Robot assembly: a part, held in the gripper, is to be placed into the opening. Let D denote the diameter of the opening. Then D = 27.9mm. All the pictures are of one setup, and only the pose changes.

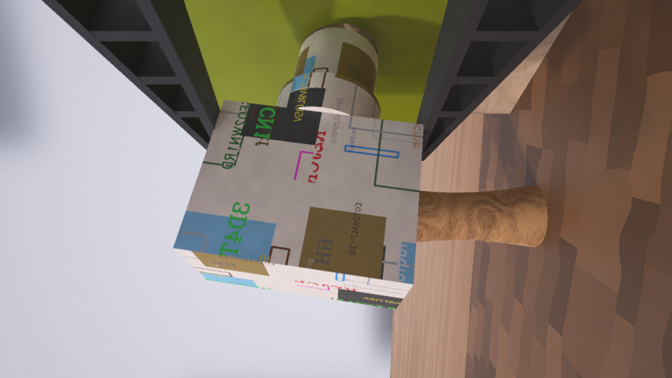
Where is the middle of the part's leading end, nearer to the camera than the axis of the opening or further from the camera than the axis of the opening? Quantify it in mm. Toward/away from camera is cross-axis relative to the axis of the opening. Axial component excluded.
nearer, 3 mm
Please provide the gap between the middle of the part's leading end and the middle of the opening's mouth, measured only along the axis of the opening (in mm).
5 mm

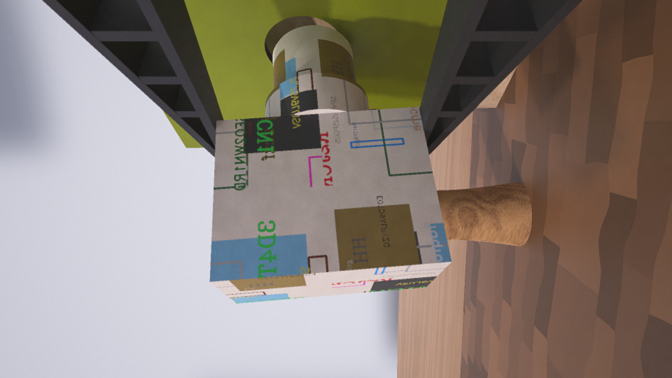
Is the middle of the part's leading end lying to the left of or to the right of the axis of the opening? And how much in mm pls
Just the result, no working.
right, 3 mm
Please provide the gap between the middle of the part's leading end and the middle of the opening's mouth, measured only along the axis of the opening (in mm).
3 mm

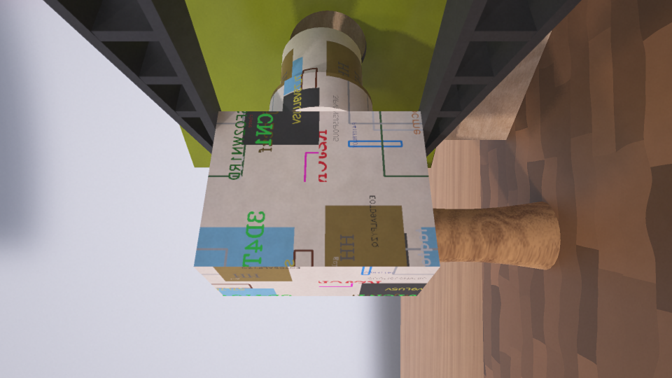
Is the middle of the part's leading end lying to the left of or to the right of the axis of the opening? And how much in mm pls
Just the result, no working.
left, 2 mm
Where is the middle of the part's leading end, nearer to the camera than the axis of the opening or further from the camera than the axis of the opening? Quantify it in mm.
0 mm
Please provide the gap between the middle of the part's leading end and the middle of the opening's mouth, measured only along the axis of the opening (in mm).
6 mm

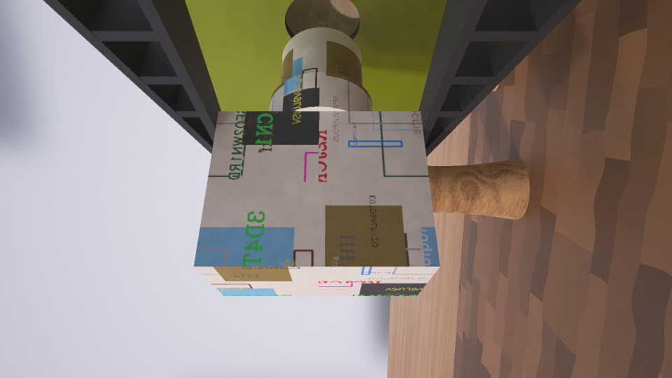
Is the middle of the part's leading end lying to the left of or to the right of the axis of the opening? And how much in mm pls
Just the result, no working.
0 mm
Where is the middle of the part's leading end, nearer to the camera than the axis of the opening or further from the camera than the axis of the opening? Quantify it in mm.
0 mm
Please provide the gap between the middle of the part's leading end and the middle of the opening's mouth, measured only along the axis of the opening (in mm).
17 mm

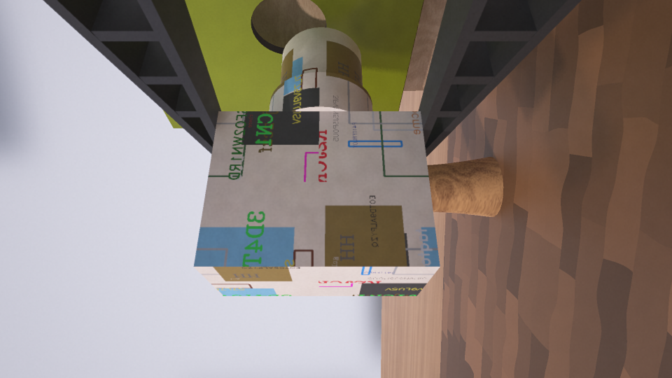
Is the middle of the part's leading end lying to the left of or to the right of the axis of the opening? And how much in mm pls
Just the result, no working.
right, 12 mm
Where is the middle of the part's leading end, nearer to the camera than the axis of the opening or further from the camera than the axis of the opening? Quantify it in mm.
nearer, 1 mm
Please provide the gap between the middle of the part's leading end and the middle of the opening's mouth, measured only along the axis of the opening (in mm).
16 mm

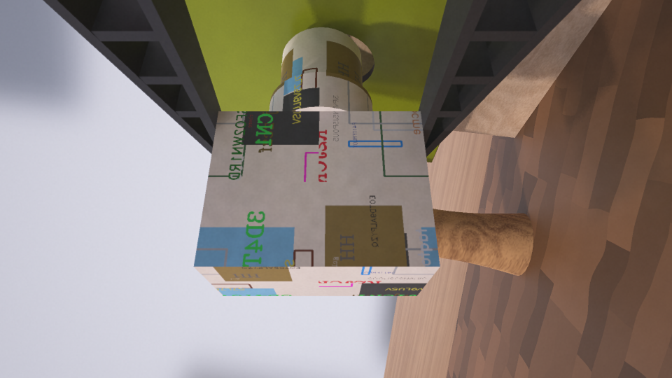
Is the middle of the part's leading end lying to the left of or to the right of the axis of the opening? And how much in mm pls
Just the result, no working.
left, 6 mm
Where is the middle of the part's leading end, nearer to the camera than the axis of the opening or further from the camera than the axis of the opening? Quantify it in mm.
nearer, 5 mm
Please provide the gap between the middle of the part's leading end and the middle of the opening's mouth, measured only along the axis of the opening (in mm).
4 mm

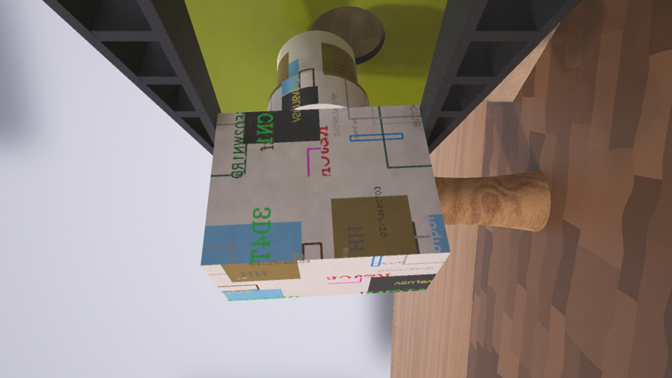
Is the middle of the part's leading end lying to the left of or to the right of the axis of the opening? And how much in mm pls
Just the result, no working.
left, 11 mm
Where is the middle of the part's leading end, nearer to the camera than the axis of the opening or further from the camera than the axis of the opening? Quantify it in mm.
0 mm
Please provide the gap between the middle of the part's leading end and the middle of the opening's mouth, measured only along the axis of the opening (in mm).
12 mm

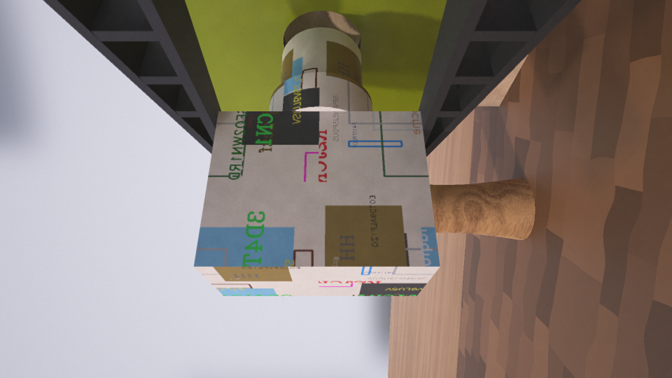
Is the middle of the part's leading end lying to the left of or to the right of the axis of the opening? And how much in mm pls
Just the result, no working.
0 mm
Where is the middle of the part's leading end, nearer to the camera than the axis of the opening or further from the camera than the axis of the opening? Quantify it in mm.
0 mm
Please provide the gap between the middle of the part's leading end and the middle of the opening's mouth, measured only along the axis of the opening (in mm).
7 mm
